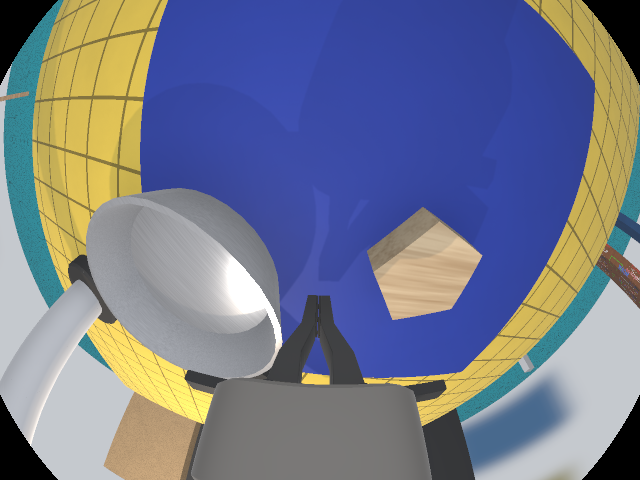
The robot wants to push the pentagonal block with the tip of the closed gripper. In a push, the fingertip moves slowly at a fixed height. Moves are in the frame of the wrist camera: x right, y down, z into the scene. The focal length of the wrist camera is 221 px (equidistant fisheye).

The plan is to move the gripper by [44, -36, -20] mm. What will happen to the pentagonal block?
It slides, and turns clockwise by about 30° (seen from above).
